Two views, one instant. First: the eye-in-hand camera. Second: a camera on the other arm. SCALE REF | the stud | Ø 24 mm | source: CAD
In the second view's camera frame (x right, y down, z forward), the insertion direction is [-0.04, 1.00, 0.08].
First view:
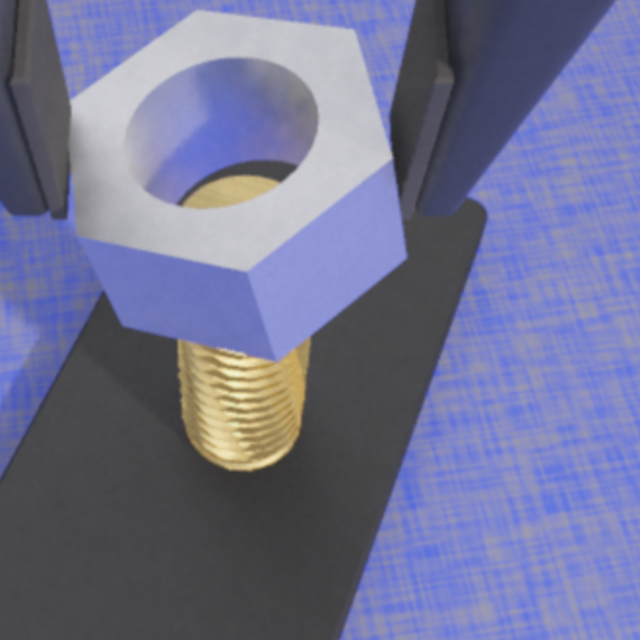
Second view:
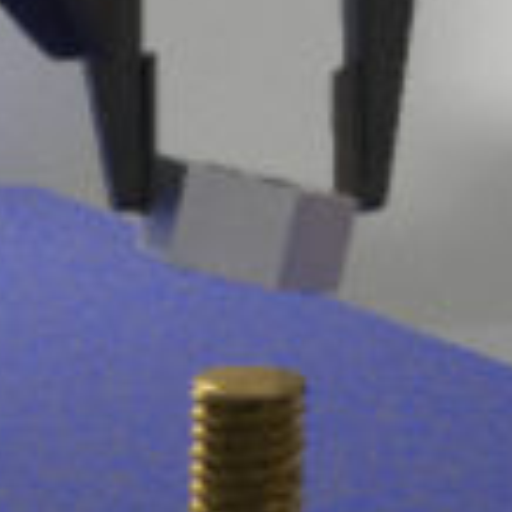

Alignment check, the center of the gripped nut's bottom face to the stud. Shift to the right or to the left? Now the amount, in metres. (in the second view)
right, 0.004 m

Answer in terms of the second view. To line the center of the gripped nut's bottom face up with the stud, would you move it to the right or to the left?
right

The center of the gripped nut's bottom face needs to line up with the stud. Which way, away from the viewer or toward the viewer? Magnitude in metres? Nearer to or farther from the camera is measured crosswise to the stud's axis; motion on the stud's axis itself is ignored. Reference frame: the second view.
toward, 0.014 m

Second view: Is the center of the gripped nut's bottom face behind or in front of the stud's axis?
behind

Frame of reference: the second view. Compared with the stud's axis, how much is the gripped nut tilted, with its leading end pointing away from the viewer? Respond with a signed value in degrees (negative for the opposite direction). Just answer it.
-2

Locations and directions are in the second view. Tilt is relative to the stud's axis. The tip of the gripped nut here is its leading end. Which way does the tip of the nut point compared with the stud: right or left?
Left

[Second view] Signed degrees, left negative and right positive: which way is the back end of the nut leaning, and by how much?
+11°

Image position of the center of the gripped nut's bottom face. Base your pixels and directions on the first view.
(250, 229)

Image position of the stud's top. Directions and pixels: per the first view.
(245, 229)

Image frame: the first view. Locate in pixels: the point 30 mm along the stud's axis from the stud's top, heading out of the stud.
(247, 97)

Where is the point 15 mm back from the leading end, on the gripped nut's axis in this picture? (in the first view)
(228, 158)

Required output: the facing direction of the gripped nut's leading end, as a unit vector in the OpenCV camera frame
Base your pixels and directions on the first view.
[0.21, 0.54, 0.82]

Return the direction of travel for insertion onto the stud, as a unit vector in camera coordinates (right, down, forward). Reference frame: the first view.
[0.01, 0.54, 0.84]

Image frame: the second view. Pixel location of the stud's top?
(250, 377)

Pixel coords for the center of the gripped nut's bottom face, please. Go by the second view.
(235, 270)

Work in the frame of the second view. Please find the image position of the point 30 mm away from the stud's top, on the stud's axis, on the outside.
(254, 230)

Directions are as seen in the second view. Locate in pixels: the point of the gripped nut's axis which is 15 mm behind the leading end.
(251, 201)

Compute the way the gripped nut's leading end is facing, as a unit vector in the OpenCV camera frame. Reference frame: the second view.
[-0.23, 0.97, 0.02]

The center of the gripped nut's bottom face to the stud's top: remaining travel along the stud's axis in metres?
0.020 m

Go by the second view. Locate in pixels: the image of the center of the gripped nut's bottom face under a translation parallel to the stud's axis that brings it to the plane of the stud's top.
(233, 361)

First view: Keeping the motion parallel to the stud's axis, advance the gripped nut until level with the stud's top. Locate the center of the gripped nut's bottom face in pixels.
(248, 307)
